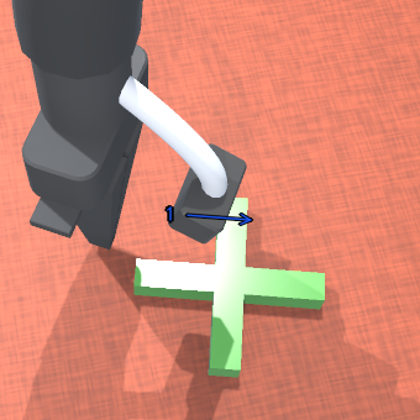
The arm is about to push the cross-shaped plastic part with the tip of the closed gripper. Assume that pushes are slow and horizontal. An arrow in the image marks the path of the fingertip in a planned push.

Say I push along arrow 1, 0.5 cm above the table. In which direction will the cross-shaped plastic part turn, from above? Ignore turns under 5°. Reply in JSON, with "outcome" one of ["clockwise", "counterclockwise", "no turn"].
{"outcome": "clockwise"}
